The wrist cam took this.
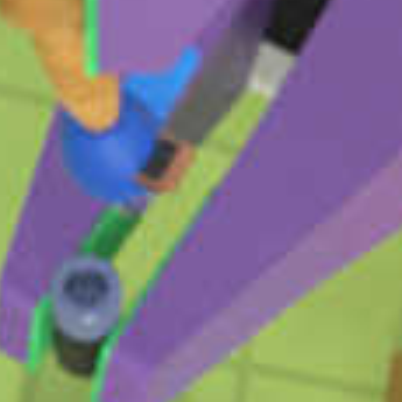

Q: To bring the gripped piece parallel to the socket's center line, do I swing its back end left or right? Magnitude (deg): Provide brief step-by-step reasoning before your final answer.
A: Tip at [133, 197]
30 mm back along its center line: [85, 79]
If it were straight, that would be at [141, 73]
The difference has a component of 55.7 px left
At about 9.45 px/mm, that's 55.7 / 9.45 = 5.9 mm
Its back end leans asin(5.9 / 30) = 11° that way, so its tip points right
Answer: 11° right
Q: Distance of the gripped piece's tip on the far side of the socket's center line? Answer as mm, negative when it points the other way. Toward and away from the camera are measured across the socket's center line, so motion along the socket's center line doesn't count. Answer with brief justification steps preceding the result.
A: Tip at [133, 197], socket at [85, 286]
Gap along the axis ≈ 15.6 mm
Pushed straight in, it lands at [130, 249]
Its miss has a component of 38.3 px away from the camera
Scale that way ≈ 6.91 px/mm
Offset = 38.3 / 6.91 = 5.5 mm
Answer: 5.5
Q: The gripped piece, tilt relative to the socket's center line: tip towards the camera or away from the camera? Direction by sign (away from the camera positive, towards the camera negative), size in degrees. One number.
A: 1
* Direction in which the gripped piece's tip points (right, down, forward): [0.17, 0.36, 0.92]
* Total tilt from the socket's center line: 11°
